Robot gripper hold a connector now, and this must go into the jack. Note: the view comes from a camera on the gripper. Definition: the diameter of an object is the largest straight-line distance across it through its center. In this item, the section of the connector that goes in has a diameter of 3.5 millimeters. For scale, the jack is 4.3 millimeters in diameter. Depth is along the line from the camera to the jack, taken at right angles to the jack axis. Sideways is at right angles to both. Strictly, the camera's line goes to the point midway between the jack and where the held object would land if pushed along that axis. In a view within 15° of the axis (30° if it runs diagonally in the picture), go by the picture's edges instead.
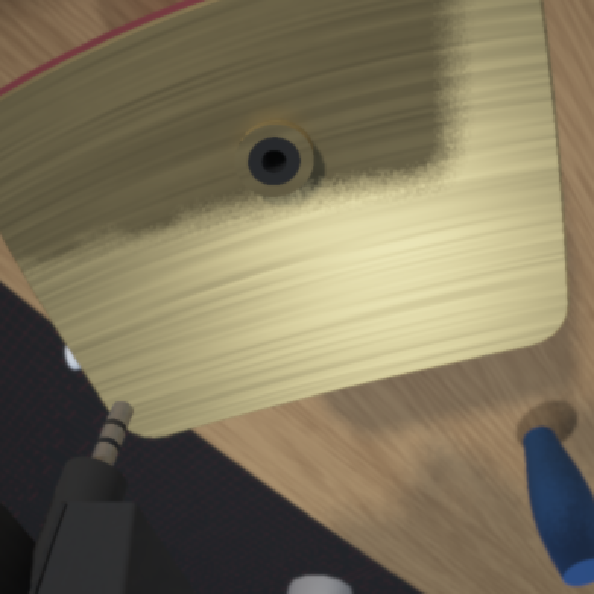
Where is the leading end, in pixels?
(124, 406)
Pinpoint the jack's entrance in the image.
(274, 161)
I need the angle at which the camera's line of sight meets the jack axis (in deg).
18 deg
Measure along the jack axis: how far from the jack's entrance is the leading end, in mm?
32.7 mm
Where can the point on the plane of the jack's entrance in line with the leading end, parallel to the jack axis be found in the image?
(163, 297)
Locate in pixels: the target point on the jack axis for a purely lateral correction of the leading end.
(254, 239)
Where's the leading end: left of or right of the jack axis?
left
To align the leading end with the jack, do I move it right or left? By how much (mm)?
right, 10.4 mm
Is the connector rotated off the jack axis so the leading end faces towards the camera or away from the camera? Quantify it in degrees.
towards, 8 deg
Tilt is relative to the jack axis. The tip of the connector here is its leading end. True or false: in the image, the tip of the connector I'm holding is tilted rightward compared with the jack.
True
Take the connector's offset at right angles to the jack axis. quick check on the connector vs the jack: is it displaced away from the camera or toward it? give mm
away from the camera, 33.5 mm
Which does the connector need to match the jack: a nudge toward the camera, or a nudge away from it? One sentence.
It needs a nudge toward the camera.
